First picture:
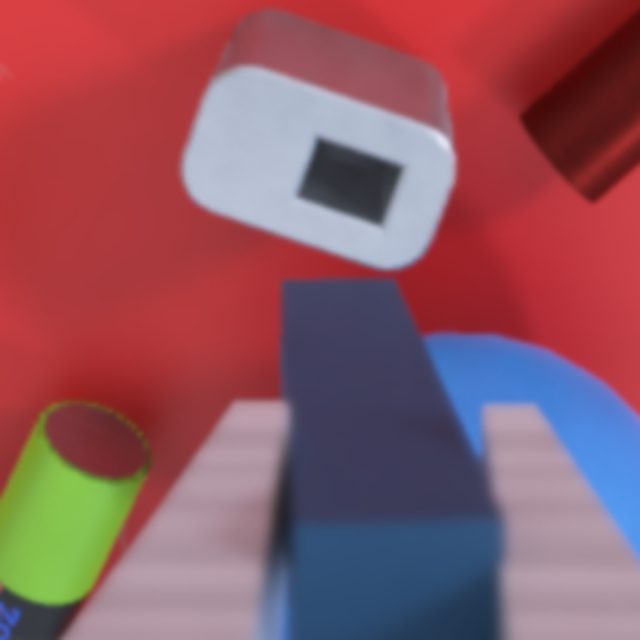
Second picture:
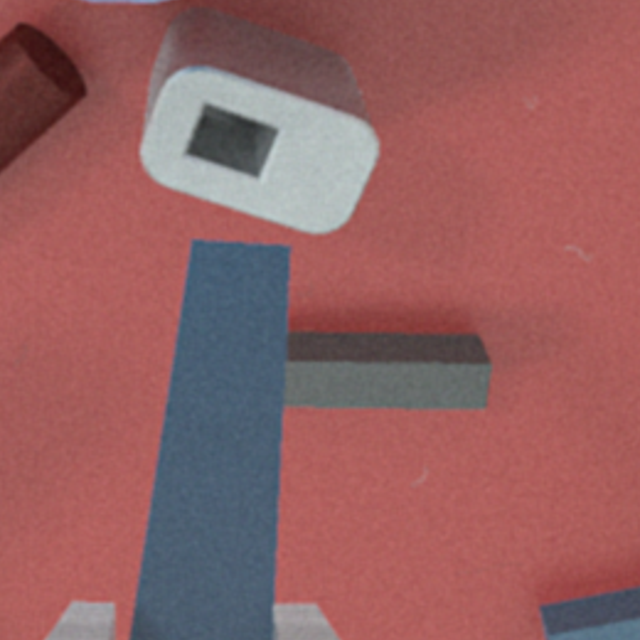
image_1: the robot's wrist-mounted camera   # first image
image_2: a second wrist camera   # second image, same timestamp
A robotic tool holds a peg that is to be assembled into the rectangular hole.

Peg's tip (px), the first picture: (337, 320)
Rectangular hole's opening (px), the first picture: (349, 184)
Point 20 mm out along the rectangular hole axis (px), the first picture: (344, 247)
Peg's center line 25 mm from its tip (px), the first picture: (352, 389)
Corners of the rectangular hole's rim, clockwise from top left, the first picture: (317, 139), (403, 169), (381, 229), (295, 199)
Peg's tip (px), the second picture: (240, 268)
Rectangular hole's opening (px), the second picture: (232, 143)
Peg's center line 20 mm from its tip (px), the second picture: (227, 400)
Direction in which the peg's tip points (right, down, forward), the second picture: [0.09, -0.59, 0.80]
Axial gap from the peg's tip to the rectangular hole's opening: 38.0 mm
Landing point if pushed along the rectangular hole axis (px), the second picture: (233, 142)
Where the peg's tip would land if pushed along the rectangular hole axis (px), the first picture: (349, 184)
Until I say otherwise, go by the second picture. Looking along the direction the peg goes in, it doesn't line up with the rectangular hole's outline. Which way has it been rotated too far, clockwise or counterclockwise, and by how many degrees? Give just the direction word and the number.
counterclockwise 19
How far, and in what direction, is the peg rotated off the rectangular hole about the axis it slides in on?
19 degrees counterclockwise
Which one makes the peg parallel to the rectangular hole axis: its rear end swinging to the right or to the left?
Right
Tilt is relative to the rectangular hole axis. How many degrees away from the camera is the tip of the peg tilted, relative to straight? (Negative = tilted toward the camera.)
-13°
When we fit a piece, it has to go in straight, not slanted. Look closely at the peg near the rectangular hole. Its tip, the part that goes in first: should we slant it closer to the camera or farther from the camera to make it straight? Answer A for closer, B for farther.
B
